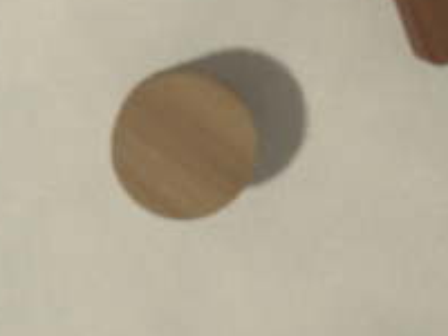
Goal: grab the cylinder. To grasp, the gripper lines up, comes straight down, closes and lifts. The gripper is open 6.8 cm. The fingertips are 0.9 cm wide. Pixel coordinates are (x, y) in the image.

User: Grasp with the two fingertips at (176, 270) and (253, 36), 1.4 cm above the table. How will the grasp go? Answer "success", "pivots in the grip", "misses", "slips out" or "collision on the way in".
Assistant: success
